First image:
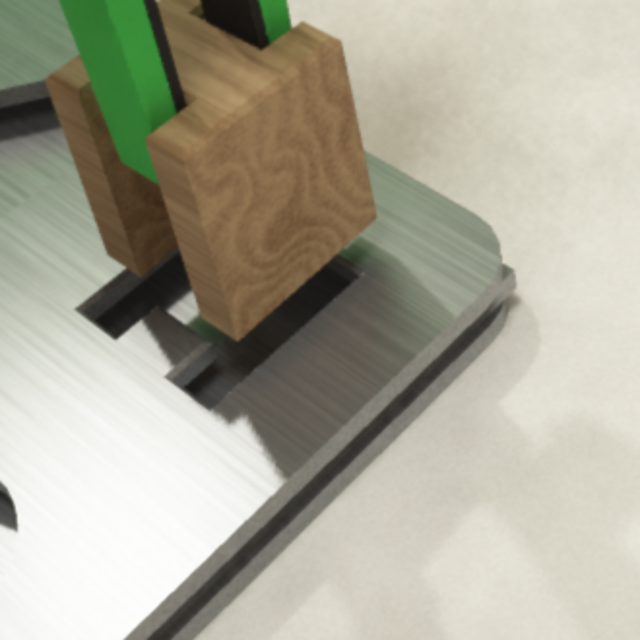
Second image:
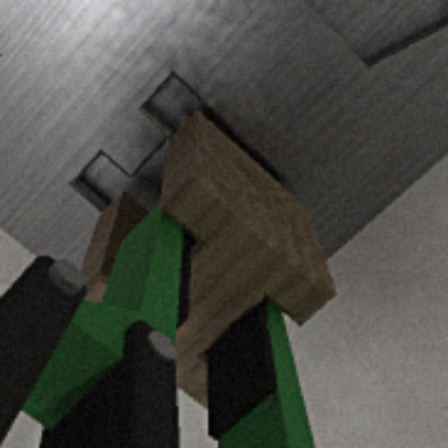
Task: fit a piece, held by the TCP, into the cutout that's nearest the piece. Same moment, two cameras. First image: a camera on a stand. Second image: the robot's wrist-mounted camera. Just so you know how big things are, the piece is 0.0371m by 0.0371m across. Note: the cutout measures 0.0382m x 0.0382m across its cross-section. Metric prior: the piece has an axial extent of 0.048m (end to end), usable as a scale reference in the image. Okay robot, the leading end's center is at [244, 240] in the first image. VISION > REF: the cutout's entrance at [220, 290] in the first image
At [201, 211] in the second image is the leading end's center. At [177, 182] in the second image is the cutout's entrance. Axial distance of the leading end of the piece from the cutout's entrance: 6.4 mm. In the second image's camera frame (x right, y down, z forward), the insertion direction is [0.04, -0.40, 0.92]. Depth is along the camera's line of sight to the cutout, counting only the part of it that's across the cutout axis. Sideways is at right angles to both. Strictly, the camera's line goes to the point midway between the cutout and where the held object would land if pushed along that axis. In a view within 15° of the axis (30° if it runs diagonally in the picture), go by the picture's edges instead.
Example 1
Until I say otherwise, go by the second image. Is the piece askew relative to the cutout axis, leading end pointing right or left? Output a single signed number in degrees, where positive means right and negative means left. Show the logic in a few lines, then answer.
Leading end at [201, 211]
30 mm back along its center line: [201, 262]
If it were straight, that would be at [200, 261]
The difference has a component of 1.9 px right
At about 4.65 px/mm, that's 1.9 / 4.65 = 0.4 mm
Its tail end leans asin(0.4 / 30) = 1° that way, so its leading end points left
So: -1

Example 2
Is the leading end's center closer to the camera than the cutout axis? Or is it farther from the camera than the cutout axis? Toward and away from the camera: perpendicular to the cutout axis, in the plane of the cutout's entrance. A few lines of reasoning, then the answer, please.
The second image: leading end at [201, 211], cutout at [177, 182]
The first image: leading end at [244, 240], cutout at [220, 290]
Let g be the gap along the axis, d the offset away from the second image's camera, and s the offset to the right in the second image
s ≈ 6.8 mm
In the second image it looks 6.3 mm out along the axis: 0.32 g + 0.94 d - 0.05 s = 6.3
In the first image it looks 7.5 mm out along the axis: 0.69 g - 0.29 d + 0.67 s = 7.5
Solving: g = 6.3 mm, d = 4.9 mm
So: farther
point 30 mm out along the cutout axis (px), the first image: [185, 182]
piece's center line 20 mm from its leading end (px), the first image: [223, 166]
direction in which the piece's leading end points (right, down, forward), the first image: [0.07, 0.79, 0.61]
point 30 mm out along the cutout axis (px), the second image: [171, 226]
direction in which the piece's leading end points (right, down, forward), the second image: [0.03, -0.41, 0.91]
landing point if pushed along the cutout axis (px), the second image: [202, 202]
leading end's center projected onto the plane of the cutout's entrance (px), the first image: [250, 262]

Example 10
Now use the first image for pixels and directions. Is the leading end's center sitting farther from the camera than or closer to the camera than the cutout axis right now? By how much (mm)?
4.5 mm farther

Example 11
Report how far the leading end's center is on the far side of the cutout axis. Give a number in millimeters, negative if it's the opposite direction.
4.5
